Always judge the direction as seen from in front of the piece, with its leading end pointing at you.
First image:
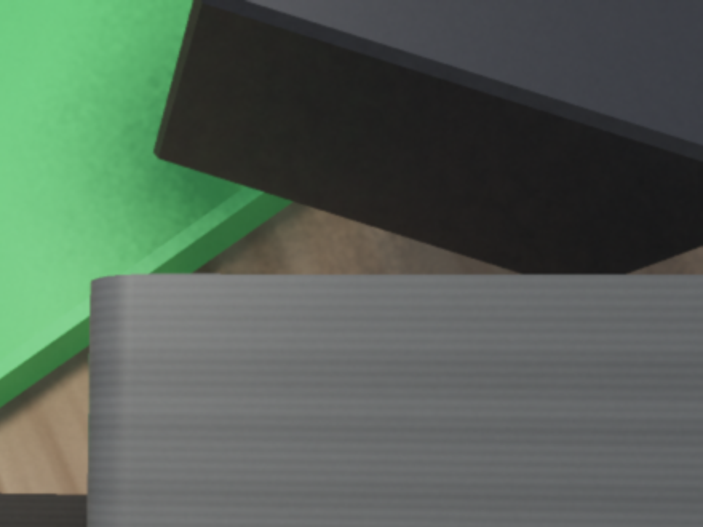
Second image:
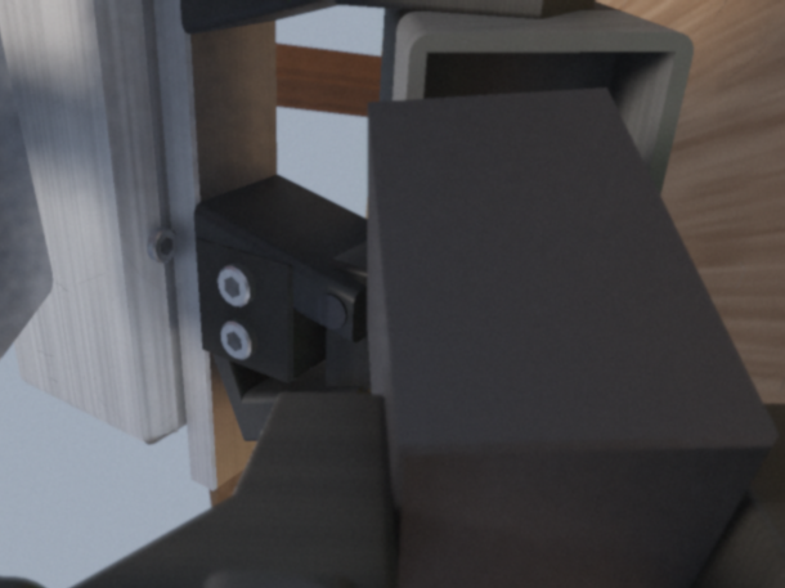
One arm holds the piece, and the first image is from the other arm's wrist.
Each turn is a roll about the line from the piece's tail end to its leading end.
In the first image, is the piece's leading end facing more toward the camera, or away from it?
Toward

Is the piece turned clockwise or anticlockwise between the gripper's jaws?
Clockwise

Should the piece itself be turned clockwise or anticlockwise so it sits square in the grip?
Anticlockwise
